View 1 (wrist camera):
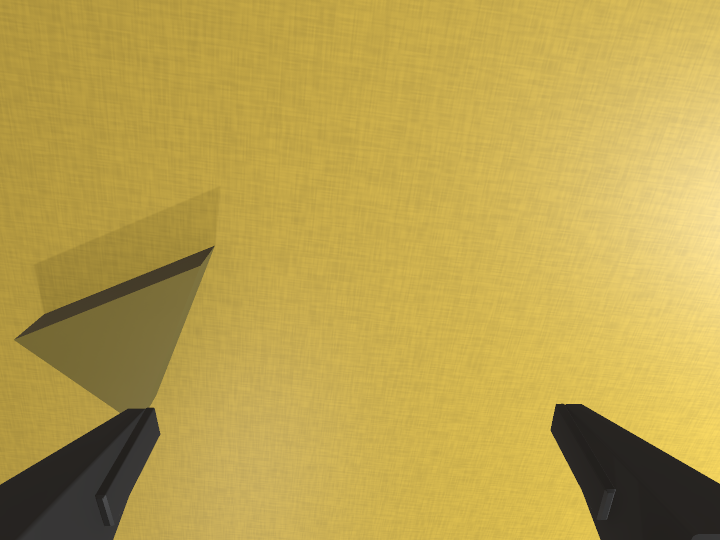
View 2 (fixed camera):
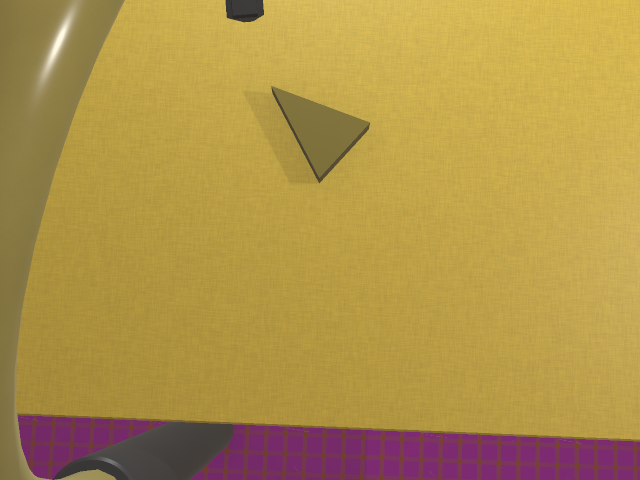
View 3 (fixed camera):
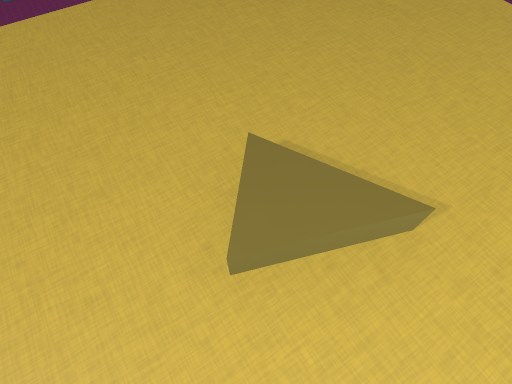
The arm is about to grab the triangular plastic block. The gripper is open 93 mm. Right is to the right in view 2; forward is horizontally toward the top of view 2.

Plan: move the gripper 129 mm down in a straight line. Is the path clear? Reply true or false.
true
